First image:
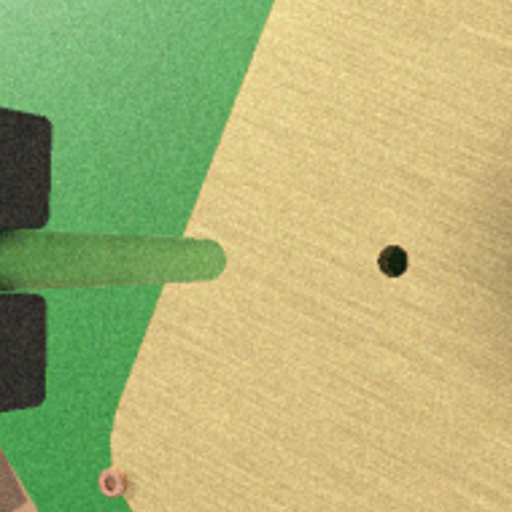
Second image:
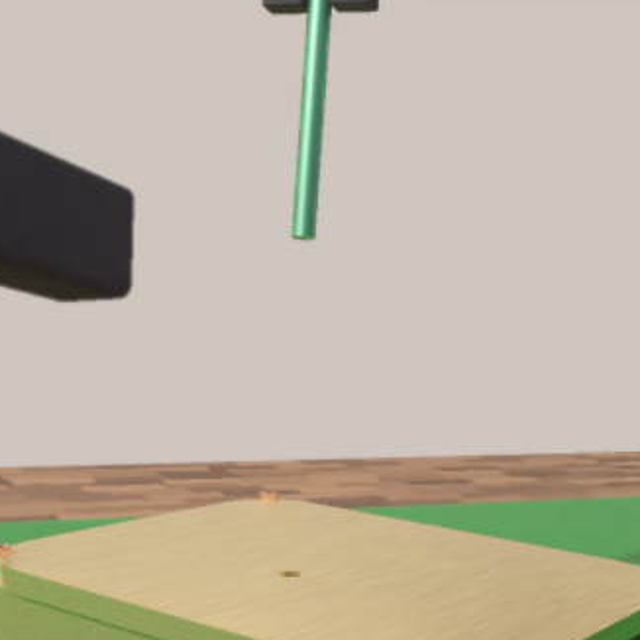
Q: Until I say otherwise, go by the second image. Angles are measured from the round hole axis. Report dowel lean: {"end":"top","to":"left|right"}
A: {"end":"top","to":"right"}
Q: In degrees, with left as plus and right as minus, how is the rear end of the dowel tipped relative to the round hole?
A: -2°
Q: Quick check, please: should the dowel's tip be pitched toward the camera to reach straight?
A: No
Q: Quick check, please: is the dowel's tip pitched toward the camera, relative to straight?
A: Yes
